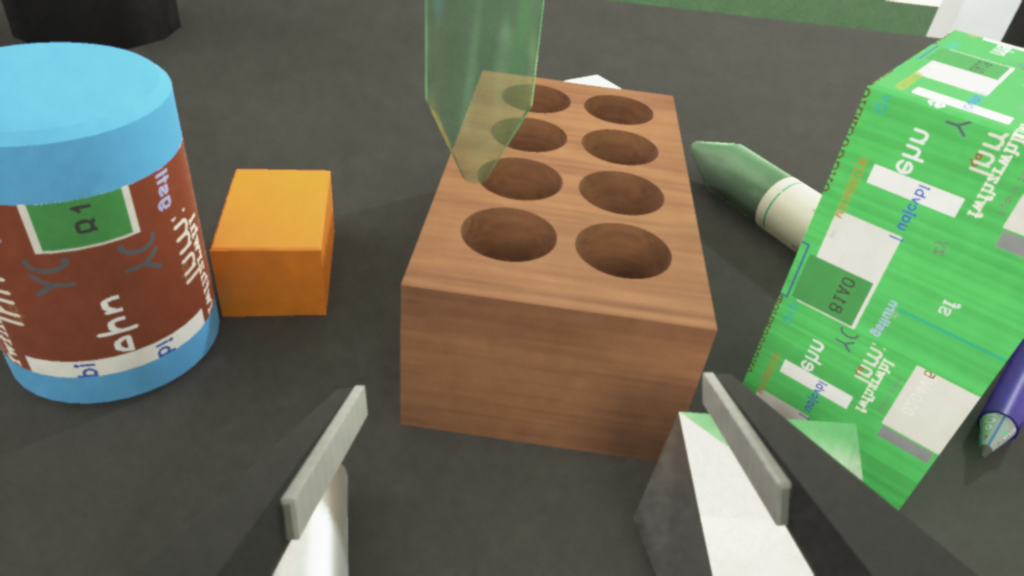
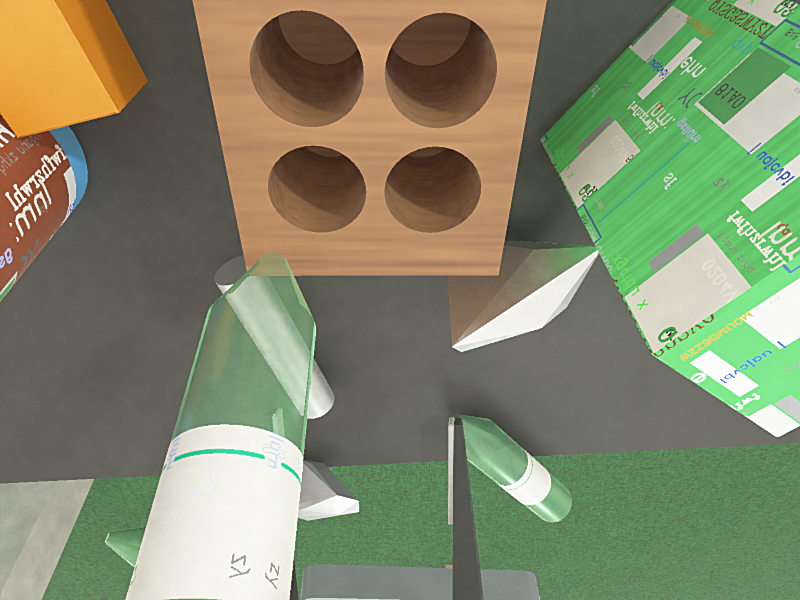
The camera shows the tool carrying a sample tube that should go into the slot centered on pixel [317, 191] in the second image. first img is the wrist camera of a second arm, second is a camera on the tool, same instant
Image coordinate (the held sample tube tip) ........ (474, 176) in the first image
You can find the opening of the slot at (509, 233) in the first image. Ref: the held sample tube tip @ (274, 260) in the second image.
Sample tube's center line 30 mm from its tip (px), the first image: (482, 46)
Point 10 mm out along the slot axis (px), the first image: (513, 197)
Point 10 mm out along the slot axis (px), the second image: (313, 213)
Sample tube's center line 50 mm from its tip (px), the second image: (234, 472)
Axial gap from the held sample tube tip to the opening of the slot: 18.2 mm
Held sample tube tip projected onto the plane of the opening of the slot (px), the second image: (285, 217)
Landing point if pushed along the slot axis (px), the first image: (469, 244)
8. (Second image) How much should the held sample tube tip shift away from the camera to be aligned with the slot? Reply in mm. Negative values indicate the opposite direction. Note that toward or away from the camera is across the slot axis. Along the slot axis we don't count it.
-9.2
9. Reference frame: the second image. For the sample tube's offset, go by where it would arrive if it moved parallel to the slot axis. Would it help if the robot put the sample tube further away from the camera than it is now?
No
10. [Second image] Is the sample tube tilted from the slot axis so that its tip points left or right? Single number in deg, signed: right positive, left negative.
-1.6
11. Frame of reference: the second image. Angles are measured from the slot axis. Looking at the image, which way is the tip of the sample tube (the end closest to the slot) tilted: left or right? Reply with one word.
left
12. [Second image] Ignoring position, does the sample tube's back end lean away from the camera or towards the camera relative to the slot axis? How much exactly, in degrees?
Away, 6.3 degrees
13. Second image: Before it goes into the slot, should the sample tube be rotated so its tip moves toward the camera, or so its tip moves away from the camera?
It should be rotated so its tip moves away from the camera.
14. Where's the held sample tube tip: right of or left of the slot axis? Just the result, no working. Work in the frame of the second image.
Left
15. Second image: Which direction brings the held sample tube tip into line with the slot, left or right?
Right
